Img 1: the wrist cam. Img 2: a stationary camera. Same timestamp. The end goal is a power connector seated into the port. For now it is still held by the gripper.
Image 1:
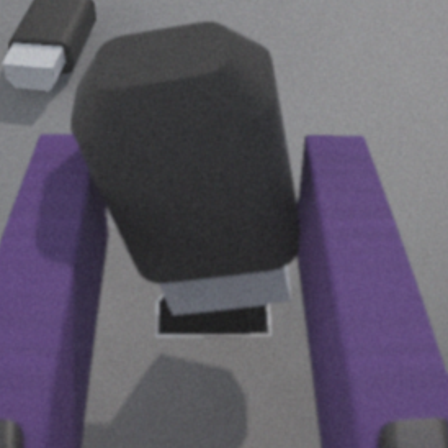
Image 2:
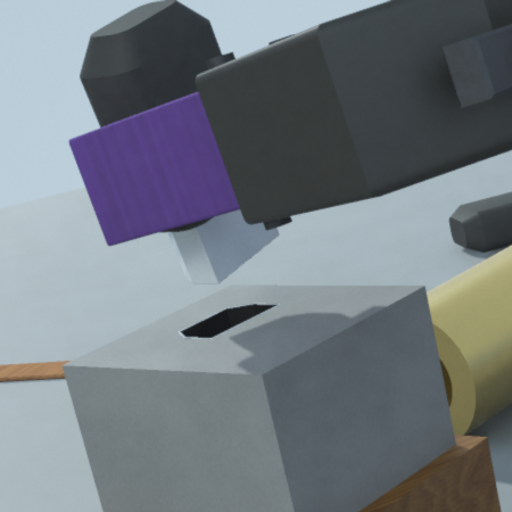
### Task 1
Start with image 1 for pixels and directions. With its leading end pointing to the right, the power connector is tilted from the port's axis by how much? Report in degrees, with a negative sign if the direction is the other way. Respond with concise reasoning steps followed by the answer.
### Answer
Leading end at [230, 280]
50 mm back along its center line: [161, 58]
If it were straight, that would be at [237, 52]
The difference has a component of 76.4 px to the left
At about 8.03 px/mm, that's 76.4 / 8.03 = 9.5 mm
Its tail end leans asin(9.5 / 50) = 11° that way, so its leading end points to the right
Answer: +11
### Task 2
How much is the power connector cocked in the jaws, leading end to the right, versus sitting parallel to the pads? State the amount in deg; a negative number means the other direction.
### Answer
+12
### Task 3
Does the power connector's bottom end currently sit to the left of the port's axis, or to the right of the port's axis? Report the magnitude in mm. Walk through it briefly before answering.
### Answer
Leading end at [230, 280], port at [212, 307]
Gap along the axis ≈ 11.9 mm
Pushed straight in, it lands at [229, 315]
Its miss has a component of 16.9 px to the right
Scale that way ≈ 5.34 px/mm
Offset = 16.9 / 5.34 = 3.2 mm
Answer: Right, 3.2 mm
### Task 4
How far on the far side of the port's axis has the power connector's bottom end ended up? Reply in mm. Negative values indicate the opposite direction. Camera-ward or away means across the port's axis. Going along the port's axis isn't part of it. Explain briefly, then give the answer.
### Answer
Image 1: leading end at [230, 280], port at [212, 307]
Image 2: leading end at [228, 259], port at [224, 320]
Let g be the gap along the axis, d the offset away from image 1's camera, and s the offset to the right in image 1
s ≈ 3.2 mm
In image 1 it looks 4.6 mm out along the axis: 0.53 g + 0.85 d - 0.02 s = 4.6
In image 2 it looks 11.7 mm out along the axis: 0.97 g + 0.18 d + 0.17 s = 11.7
Solving: g = 11.9 mm, d = -1.9 mm
Answer: -1.9
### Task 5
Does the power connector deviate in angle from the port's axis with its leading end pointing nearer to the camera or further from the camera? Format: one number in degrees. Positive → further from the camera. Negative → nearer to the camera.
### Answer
0
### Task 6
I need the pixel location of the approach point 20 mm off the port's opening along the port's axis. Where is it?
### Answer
[212, 243]
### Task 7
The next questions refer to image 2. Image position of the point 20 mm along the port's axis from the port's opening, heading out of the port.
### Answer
[201, 225]
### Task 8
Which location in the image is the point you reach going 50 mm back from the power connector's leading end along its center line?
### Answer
[135, 22]
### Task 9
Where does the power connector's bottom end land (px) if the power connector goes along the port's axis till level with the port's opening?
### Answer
[241, 315]
